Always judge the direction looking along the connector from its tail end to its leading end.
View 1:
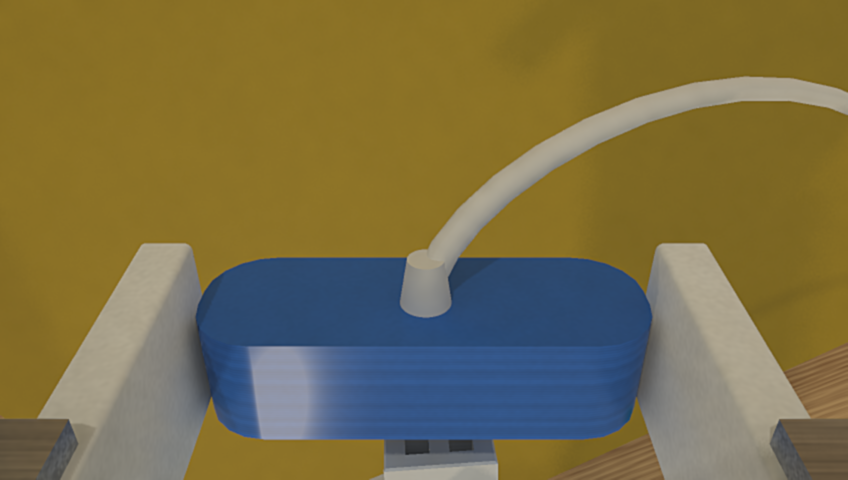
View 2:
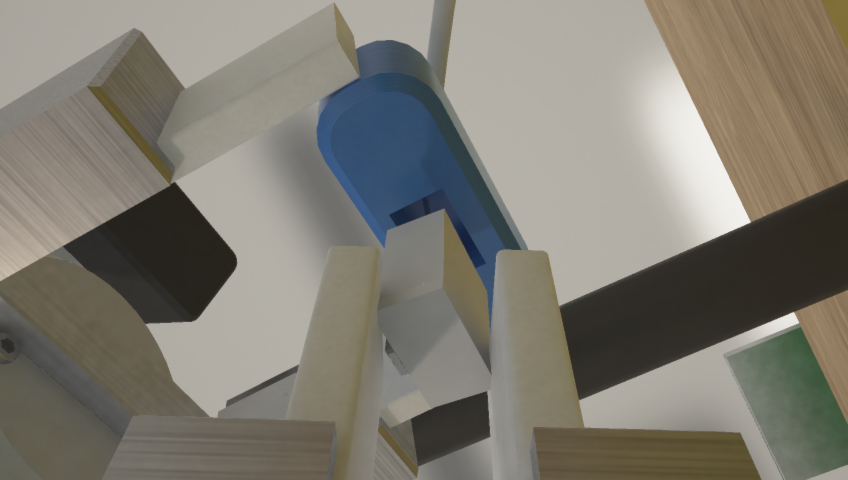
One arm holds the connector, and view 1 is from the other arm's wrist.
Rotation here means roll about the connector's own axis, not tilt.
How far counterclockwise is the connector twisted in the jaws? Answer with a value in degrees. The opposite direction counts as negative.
25
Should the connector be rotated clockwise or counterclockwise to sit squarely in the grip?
Clockwise
